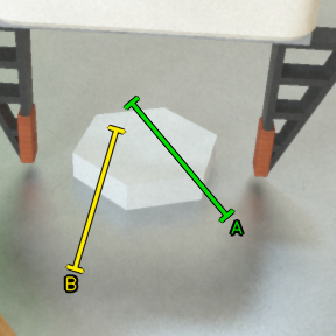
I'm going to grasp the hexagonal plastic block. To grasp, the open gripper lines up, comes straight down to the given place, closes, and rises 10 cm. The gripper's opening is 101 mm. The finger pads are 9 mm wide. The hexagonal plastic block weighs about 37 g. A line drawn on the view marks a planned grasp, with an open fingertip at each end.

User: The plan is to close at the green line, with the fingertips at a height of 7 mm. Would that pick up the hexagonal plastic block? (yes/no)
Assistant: yes
